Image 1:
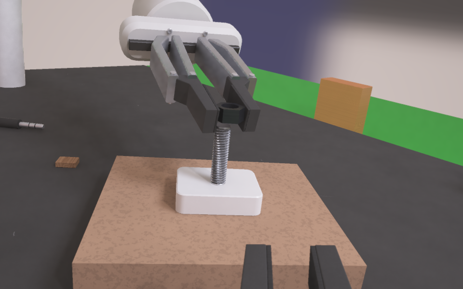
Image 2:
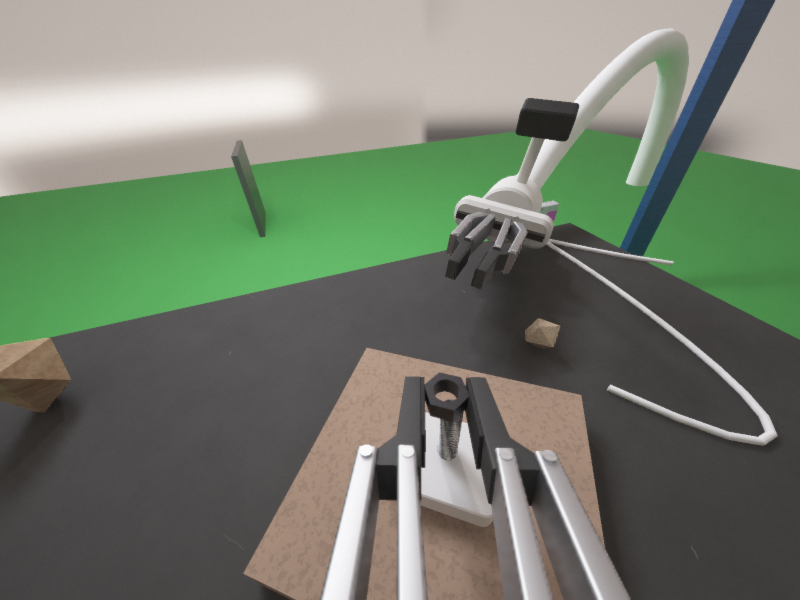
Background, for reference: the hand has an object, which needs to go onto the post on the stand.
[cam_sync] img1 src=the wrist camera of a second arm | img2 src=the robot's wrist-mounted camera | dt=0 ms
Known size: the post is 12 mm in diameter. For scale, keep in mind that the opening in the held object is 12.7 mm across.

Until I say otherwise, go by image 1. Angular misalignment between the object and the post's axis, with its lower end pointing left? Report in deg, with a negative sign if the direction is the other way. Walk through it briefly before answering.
Lower end at x=228, y=119
10 mm back along its center line: x=229, y=106
If it were straight, that would be at x=229, y=106
The difference has a component of 0.0 px right
At about 1.42 px/mm, that's 0.0 / 1.42 = 0.0 mm
Its tail end leans asin(0.0 / 10) = 0° that way
=> 0
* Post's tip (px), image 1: x=223, y=125
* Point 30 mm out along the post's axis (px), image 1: x=226, y=83
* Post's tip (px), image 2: x=451, y=408
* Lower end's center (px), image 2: x=445, y=402
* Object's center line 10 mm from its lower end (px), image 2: x=446, y=390
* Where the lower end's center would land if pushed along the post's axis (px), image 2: x=444, y=407
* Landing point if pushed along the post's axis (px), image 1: x=228, y=125
